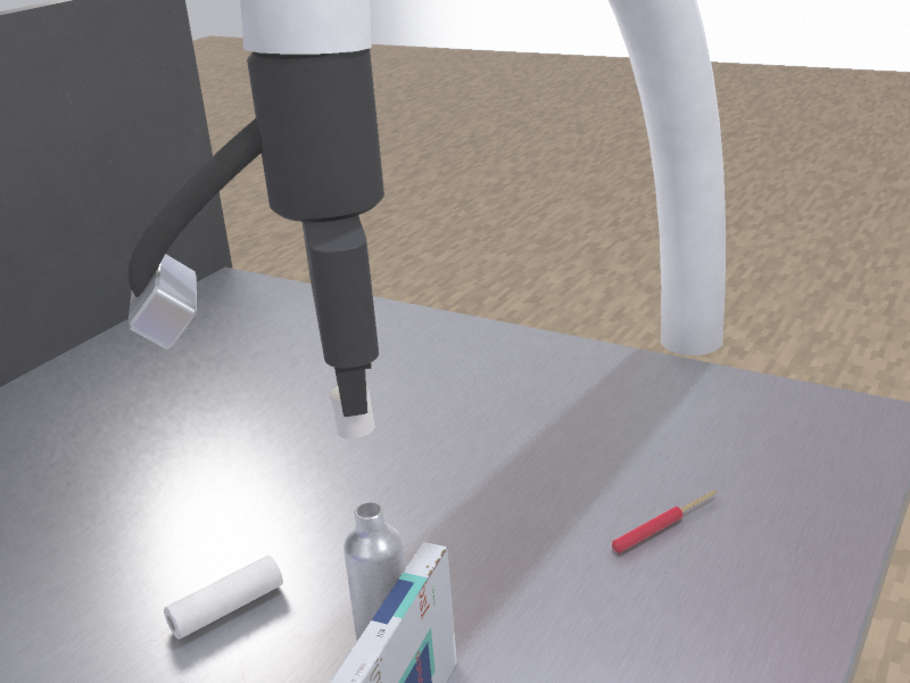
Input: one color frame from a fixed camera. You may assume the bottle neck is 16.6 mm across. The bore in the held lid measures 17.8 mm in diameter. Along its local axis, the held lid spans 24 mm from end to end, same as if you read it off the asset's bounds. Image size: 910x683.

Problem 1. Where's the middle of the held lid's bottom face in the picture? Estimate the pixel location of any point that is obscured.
(355, 429)
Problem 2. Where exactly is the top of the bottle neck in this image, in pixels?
(368, 510)
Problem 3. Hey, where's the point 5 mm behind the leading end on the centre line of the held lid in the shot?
(354, 421)
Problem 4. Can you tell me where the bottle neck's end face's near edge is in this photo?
(369, 518)
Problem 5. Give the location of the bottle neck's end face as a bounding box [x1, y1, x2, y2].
[353, 501, 383, 519]
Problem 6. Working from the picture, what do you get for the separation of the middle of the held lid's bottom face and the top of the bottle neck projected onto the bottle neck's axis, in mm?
42.0
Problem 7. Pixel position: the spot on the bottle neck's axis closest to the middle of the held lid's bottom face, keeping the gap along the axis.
(360, 447)
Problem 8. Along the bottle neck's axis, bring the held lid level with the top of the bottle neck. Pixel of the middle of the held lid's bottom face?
(363, 491)
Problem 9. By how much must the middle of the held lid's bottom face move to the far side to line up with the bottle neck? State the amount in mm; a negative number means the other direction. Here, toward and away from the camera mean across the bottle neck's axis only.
-19.0
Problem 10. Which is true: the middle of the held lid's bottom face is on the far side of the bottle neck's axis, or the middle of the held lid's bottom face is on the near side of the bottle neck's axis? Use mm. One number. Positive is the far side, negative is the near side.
19.0
